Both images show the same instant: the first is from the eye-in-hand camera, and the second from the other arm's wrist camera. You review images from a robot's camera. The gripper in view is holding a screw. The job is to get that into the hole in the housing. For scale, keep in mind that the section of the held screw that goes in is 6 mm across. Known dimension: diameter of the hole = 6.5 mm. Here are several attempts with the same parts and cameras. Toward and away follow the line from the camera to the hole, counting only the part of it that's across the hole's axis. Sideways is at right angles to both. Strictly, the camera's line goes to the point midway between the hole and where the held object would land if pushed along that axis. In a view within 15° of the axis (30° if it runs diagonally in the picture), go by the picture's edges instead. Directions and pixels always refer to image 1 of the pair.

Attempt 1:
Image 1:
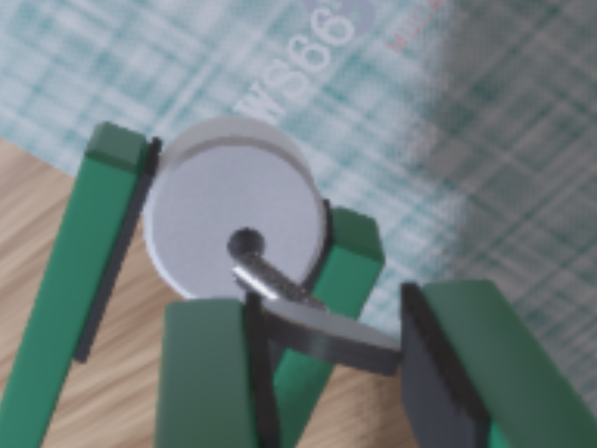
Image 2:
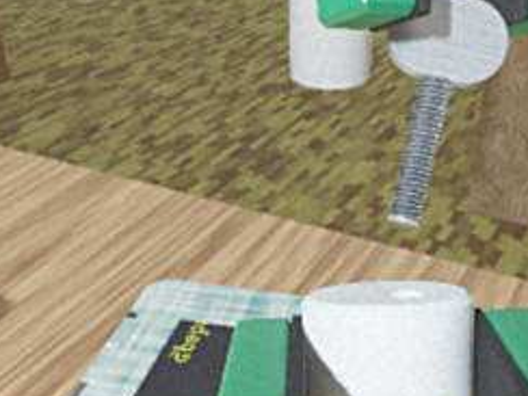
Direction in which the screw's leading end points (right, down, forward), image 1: [-0.35, -0.26, 0.90]
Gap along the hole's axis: 12.8 mm

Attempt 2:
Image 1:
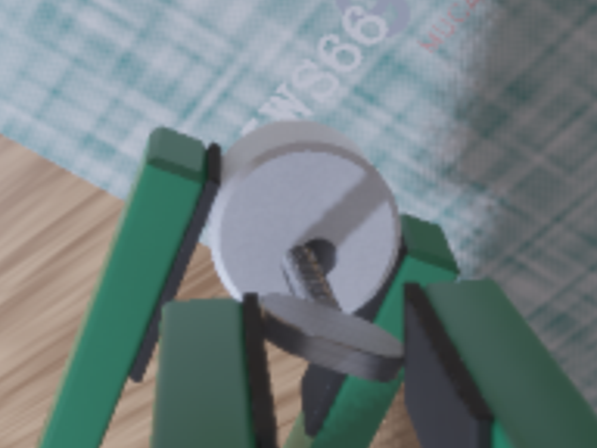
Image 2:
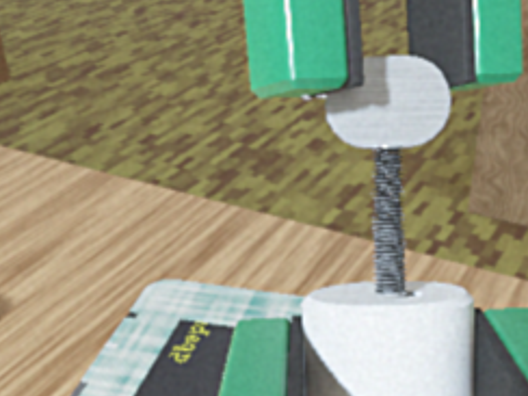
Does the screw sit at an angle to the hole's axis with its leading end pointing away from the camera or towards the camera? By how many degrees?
0°
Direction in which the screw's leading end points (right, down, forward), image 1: [-0.10, -0.30, 0.95]
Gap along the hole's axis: 0.4 mm
